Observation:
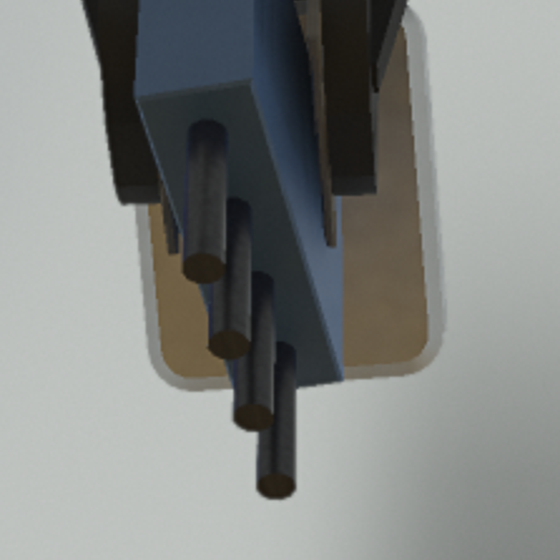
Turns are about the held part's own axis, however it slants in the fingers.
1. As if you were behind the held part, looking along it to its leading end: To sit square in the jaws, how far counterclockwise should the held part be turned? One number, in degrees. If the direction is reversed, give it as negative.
8.5
